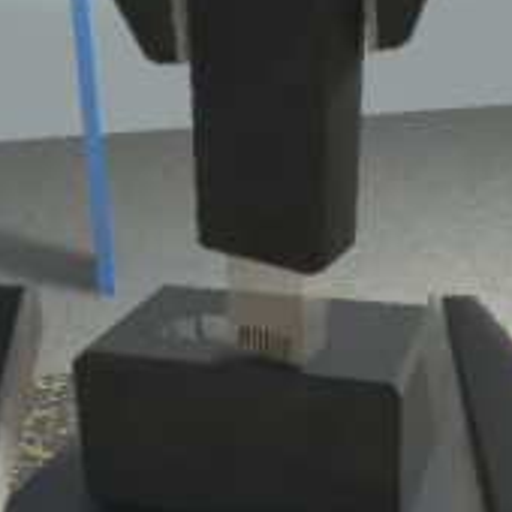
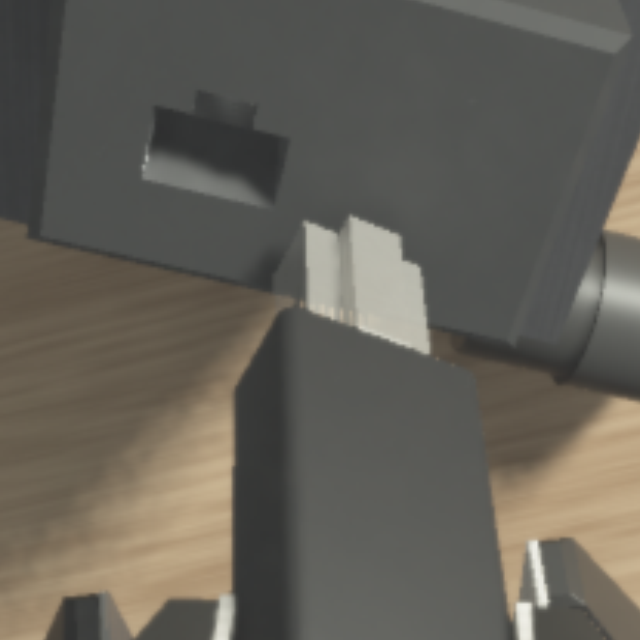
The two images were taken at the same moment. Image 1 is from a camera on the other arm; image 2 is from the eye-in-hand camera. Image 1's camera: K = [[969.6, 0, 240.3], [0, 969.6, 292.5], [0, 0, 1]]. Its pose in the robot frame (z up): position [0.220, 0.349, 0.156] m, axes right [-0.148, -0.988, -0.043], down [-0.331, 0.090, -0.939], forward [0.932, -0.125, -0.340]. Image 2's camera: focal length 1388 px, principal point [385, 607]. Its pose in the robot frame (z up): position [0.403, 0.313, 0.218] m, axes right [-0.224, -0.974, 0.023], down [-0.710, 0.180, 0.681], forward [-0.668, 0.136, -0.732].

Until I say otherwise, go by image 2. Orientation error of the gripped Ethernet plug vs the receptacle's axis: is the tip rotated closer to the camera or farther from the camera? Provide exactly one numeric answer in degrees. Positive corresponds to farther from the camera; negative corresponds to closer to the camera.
-8
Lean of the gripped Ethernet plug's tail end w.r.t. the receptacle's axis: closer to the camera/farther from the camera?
farther
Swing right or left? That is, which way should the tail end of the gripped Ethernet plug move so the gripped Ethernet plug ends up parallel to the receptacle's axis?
left
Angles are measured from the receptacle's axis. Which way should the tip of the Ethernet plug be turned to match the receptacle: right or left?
Right
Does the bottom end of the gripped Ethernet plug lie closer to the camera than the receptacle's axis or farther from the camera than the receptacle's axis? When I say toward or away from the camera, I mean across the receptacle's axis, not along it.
farther
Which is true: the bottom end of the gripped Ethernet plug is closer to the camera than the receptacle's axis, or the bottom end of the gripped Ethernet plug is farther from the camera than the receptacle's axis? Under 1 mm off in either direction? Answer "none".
farther
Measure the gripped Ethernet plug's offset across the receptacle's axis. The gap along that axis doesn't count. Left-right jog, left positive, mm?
12.3 mm
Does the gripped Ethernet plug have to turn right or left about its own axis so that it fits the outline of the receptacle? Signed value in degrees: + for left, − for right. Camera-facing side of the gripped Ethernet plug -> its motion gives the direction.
+13
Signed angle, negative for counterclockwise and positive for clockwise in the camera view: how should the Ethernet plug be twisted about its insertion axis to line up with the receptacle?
-13°
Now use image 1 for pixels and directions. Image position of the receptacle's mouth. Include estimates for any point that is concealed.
[203, 329]
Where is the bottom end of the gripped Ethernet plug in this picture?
[276, 344]
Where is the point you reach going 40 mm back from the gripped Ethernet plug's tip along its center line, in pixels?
[276, 53]
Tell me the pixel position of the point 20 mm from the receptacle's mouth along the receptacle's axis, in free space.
[195, 198]
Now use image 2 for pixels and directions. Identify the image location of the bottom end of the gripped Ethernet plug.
[347, 269]
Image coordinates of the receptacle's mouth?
[215, 158]
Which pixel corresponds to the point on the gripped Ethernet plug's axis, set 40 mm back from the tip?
[369, 615]
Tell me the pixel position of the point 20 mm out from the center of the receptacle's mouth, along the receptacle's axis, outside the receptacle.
[198, 275]
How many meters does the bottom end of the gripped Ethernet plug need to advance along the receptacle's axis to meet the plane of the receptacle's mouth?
0.0017 m
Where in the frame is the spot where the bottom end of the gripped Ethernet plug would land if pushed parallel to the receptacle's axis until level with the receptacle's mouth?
[346, 260]
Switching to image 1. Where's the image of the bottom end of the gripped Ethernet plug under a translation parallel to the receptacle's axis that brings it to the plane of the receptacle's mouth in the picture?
[276, 355]
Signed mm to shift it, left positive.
10.3 mm
